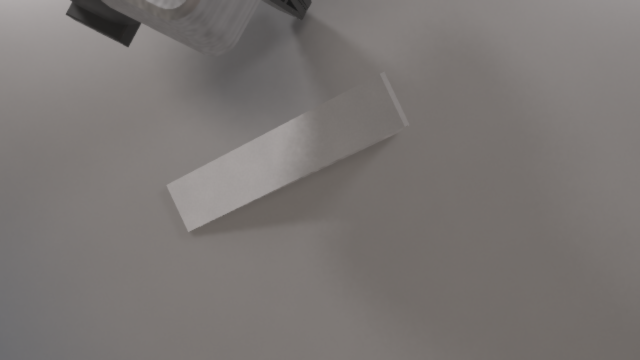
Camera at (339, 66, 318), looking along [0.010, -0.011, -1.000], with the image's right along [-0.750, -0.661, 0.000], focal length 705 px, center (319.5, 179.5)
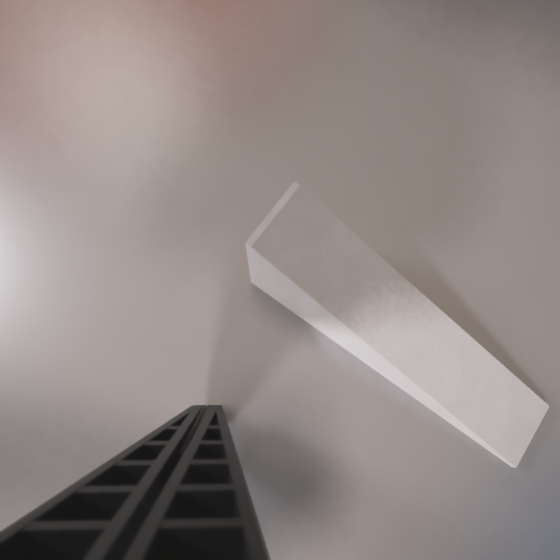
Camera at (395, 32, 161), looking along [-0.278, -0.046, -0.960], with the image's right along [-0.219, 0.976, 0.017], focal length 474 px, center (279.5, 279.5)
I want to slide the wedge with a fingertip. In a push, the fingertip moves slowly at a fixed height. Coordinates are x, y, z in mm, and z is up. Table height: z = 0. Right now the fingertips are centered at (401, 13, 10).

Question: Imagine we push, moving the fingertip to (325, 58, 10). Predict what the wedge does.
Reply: It slides, and turns clockwise by about 45° (seen from above).

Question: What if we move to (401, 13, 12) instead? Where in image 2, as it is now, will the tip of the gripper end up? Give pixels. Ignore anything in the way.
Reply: (206, 426)

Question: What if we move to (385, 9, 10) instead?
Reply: (206, 369)

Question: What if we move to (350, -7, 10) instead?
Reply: (188, 258)
